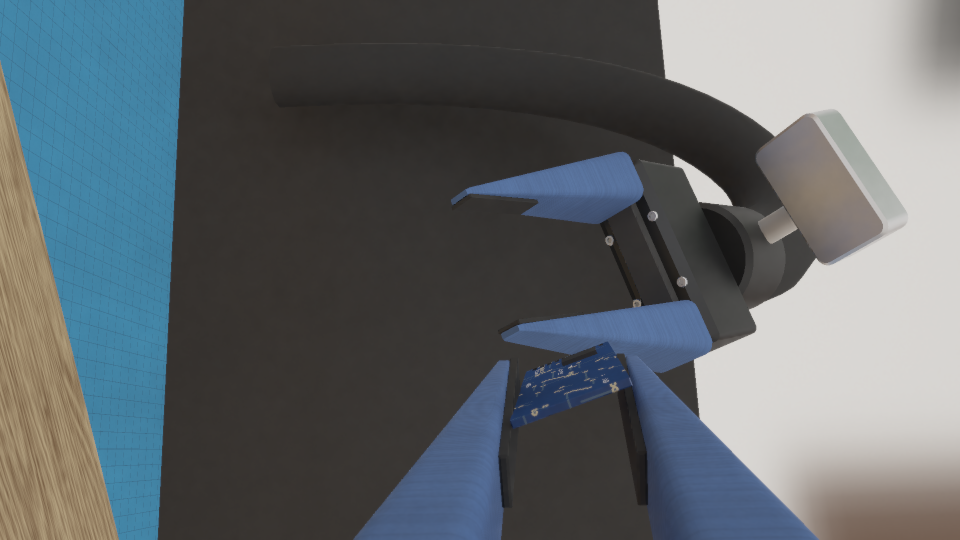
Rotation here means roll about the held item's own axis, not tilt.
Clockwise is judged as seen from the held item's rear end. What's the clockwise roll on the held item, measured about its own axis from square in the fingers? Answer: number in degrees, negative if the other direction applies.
-18
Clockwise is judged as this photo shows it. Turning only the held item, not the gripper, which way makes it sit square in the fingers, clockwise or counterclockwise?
Clockwise
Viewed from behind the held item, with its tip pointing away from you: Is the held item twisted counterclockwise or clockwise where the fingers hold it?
Counterclockwise
